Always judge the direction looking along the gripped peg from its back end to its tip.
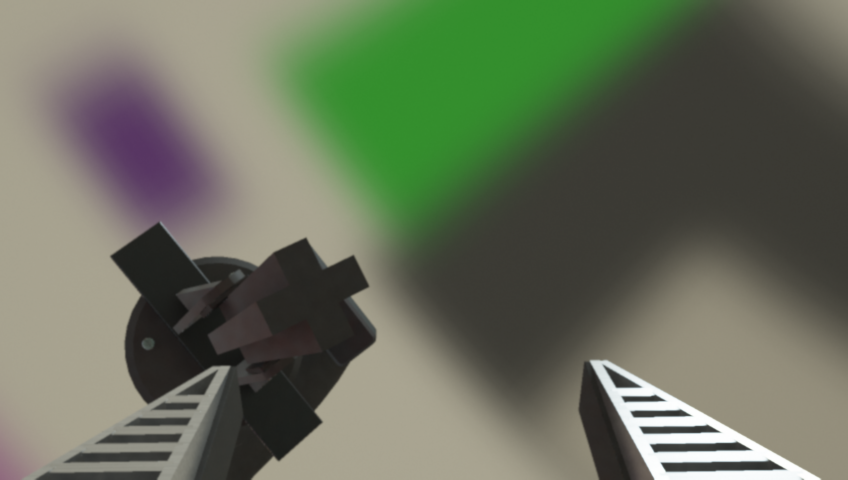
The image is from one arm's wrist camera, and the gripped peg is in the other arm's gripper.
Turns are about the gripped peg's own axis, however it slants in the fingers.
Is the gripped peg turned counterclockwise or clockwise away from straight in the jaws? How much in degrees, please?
12.5 deg counterclockwise
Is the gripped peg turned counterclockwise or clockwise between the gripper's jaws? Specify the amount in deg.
12.5 deg counterclockwise
